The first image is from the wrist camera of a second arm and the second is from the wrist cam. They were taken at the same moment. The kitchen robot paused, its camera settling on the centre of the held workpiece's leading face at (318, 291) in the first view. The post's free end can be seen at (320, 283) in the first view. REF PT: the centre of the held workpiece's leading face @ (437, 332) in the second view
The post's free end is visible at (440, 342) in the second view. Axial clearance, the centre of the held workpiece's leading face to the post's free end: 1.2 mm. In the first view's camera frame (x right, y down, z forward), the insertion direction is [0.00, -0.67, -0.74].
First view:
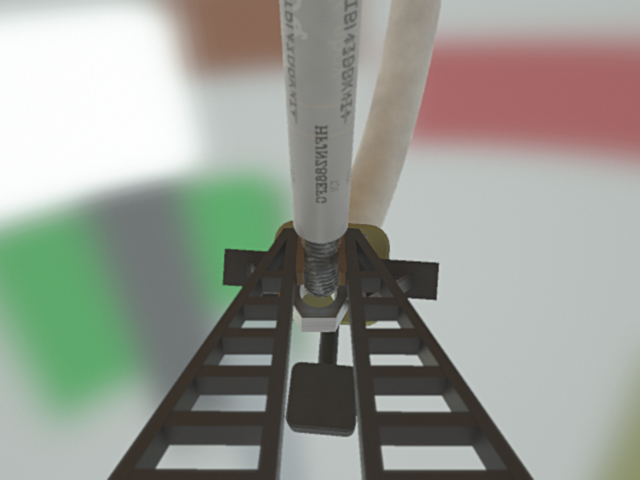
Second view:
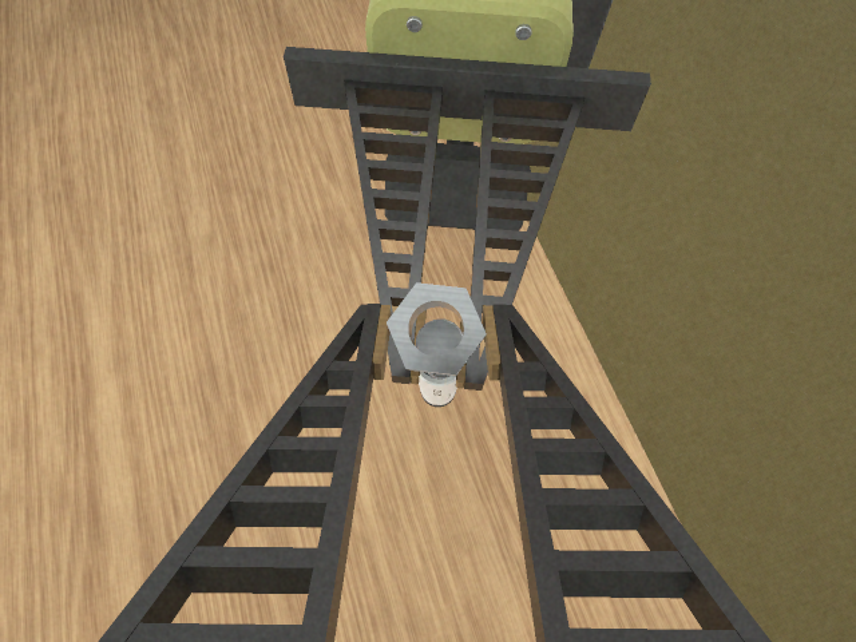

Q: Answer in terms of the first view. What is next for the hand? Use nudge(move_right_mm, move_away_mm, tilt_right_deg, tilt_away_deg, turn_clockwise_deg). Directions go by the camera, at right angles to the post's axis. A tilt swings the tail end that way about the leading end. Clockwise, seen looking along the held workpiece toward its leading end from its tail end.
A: nudge(0.8, 2.1, 2, -5, 0)
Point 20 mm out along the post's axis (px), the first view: (320, 317)
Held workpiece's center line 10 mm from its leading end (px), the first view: (317, 305)
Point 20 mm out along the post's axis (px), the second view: (440, 326)
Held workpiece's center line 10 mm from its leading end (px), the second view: (436, 328)
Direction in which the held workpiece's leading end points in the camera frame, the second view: [0.05, 0.11, 0.99]
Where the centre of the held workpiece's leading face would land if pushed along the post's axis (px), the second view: (437, 333)
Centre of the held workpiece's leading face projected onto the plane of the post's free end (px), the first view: (318, 288)
